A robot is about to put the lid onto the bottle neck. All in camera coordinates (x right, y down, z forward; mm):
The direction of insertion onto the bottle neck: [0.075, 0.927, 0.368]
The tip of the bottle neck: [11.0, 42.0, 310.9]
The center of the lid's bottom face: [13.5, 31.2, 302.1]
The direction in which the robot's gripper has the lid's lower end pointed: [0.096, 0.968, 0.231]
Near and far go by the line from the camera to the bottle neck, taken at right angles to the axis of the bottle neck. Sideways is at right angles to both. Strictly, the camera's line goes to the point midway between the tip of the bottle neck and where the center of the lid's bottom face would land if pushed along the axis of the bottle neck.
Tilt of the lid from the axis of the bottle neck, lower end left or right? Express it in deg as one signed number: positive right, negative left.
1.3
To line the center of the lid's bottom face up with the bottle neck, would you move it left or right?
Left
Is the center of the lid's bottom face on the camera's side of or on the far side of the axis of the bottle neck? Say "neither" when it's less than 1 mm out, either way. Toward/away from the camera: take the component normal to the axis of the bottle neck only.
Camera's side
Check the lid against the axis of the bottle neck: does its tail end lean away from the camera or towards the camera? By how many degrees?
8.2° away
